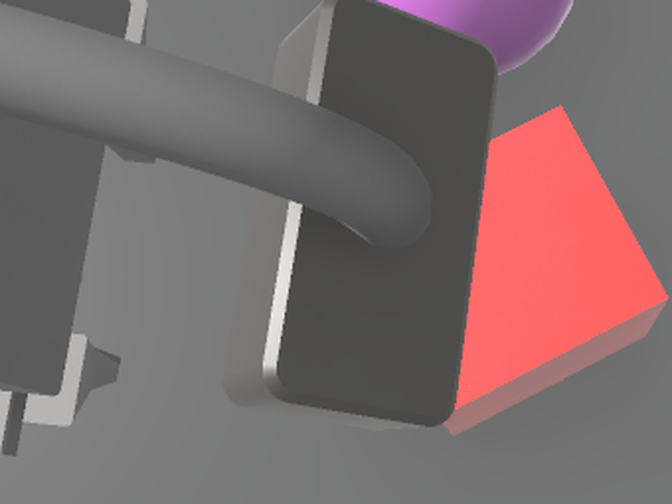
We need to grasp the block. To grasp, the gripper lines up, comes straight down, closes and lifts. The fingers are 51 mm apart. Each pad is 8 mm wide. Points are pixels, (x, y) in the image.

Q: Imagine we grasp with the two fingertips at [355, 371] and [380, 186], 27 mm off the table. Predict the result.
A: It slips out as the fingers close.
